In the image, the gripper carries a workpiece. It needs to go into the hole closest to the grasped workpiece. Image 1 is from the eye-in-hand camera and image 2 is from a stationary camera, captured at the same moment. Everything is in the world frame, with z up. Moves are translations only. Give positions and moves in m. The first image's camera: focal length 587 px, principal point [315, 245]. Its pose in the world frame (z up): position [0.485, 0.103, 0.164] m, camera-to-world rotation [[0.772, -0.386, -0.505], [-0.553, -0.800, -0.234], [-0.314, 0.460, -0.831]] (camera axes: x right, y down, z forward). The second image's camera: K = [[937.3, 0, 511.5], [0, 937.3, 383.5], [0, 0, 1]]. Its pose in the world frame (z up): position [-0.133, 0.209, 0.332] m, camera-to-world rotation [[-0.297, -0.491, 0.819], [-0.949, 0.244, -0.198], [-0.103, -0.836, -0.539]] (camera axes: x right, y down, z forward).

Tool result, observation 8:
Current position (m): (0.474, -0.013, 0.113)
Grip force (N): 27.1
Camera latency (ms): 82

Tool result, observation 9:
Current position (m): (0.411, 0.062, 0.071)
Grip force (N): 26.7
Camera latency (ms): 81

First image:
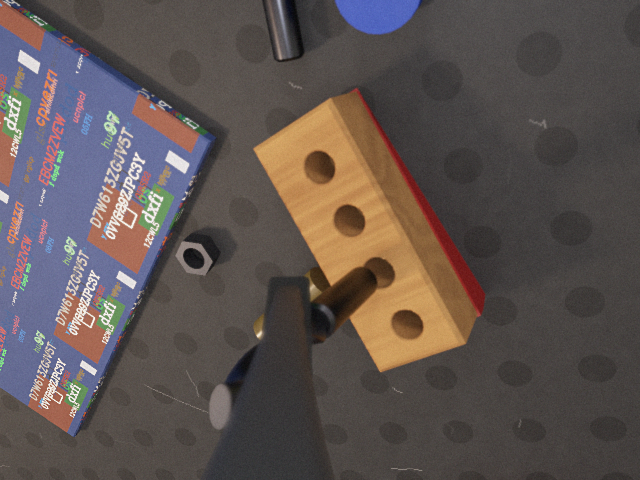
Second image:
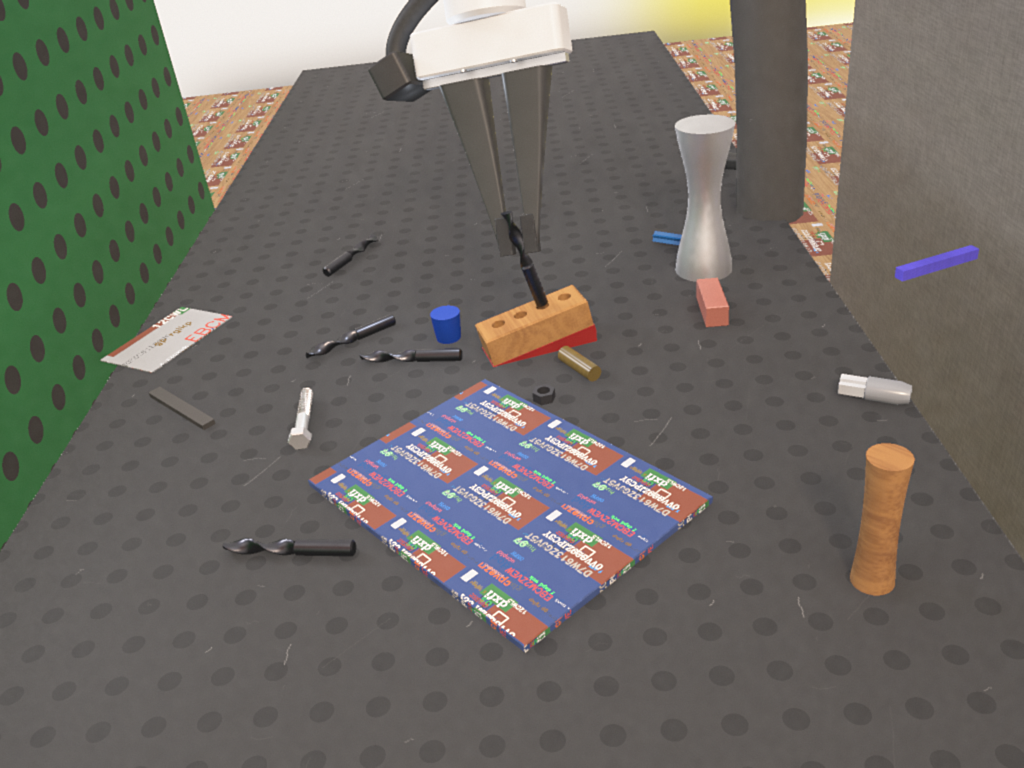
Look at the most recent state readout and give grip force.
26.7 N
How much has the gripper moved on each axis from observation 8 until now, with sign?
(-0.063, 0.075, -0.042)
